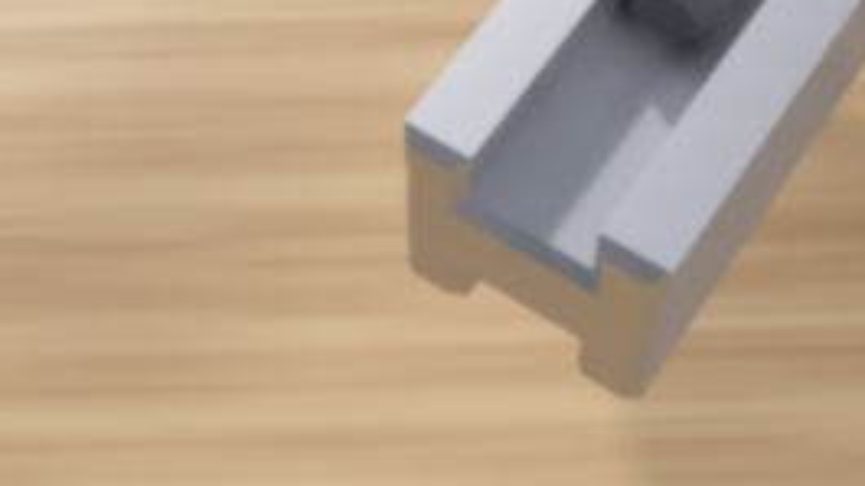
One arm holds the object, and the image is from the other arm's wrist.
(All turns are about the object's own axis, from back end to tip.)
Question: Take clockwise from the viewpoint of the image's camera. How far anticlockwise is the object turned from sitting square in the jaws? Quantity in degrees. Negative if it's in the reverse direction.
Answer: 0
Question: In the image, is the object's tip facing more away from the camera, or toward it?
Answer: toward
